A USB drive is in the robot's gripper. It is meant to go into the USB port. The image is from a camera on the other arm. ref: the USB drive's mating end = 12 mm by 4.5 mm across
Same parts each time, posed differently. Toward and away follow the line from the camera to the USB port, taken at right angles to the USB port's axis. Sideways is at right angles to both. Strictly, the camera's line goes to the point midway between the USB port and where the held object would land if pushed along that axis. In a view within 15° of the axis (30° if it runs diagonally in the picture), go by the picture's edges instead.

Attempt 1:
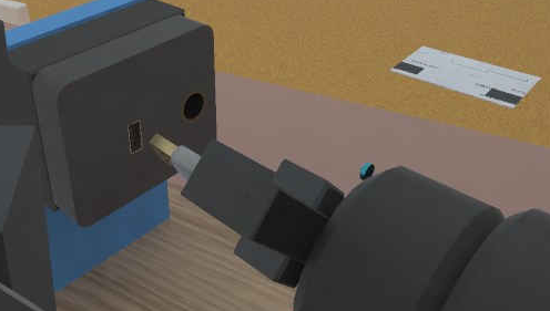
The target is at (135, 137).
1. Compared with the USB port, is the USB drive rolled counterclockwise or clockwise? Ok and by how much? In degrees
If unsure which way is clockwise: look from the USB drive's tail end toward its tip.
27° counterclockwise

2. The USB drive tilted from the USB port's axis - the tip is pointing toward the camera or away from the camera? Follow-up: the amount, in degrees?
5° toward

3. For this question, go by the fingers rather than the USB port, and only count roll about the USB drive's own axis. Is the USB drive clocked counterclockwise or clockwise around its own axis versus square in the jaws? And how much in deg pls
17° clockwise

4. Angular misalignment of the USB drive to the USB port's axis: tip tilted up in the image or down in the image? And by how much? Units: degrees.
1° up

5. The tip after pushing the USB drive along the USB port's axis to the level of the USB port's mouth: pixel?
(138, 133)

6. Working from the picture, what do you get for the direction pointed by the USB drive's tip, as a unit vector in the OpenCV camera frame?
[-0.68, -0.35, 0.64]

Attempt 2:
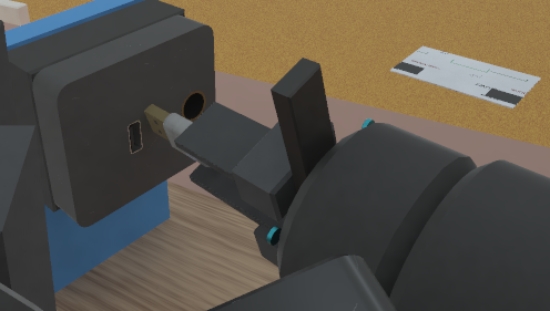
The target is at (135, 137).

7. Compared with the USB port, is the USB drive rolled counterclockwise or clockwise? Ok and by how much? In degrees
18° counterclockwise

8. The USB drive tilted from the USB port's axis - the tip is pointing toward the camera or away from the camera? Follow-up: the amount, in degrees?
0°

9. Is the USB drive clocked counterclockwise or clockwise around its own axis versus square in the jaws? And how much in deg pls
0°

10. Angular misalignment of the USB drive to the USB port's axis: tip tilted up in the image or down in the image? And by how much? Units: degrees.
0°

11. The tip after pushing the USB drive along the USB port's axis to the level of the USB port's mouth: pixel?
(150, 116)

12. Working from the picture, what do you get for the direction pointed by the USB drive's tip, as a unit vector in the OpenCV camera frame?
[-0.65, -0.30, 0.70]

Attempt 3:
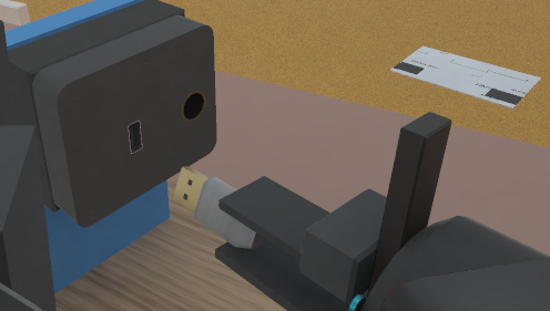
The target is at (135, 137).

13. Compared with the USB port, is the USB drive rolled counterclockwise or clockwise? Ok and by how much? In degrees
27° clockwise

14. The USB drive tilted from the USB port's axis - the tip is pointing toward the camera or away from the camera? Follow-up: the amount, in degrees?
0°

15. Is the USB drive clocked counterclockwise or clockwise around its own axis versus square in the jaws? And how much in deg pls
20° clockwise

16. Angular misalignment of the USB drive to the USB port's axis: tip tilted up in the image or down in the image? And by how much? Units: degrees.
0°

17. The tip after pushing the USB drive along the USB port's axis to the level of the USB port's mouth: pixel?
(131, 149)

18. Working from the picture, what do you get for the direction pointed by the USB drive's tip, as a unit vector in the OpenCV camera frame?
[-0.65, -0.29, 0.70]

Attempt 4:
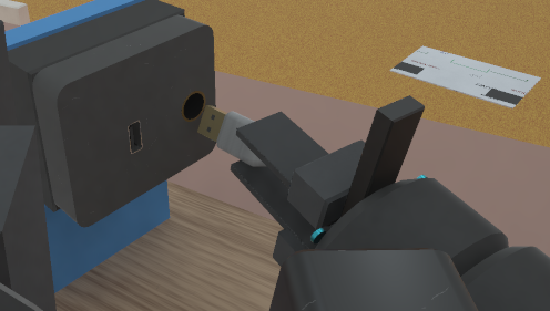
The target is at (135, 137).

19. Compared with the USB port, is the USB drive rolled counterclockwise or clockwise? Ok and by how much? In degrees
29° clockwise

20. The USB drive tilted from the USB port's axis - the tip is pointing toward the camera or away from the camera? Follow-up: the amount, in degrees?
1° away

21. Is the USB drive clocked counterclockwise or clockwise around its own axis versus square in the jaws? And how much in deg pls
30° clockwise

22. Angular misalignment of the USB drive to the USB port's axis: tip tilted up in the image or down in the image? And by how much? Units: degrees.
0°

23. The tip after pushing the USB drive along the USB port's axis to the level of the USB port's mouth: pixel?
(197, 114)

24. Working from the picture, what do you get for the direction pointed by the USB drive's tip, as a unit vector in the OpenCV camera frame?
[-0.64, -0.28, 0.71]

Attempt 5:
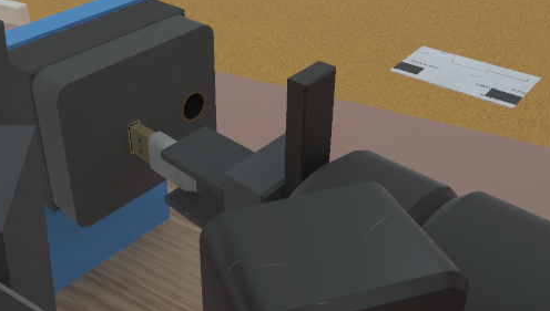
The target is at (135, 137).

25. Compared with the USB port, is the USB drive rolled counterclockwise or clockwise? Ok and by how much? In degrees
0°

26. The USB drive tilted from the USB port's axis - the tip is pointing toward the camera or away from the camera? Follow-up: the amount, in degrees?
0°

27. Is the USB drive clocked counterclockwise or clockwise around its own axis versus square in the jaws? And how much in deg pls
0°

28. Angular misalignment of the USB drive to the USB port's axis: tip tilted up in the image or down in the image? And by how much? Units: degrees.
0°

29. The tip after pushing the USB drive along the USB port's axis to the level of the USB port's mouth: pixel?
(135, 137)

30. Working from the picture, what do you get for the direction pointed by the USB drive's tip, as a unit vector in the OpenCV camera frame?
[-0.65, -0.29, 0.70]

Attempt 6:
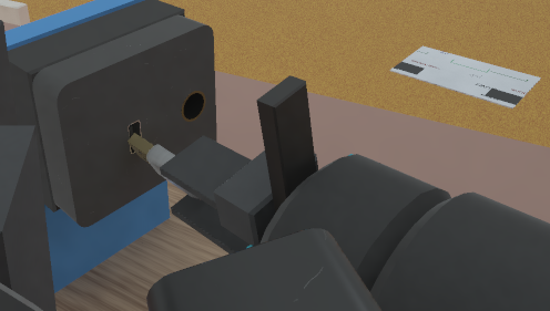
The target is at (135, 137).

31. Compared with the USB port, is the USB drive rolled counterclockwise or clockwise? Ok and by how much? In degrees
28° counterclockwise

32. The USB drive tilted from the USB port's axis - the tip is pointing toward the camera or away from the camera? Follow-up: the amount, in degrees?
4° toward

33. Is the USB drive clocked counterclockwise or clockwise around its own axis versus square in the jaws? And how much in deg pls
20° counterclockwise

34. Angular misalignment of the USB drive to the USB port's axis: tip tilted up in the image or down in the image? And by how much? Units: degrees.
1° up

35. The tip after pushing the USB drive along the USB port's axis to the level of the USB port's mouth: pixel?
(135, 144)

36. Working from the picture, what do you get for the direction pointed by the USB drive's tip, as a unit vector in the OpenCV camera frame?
[-0.67, -0.34, 0.66]
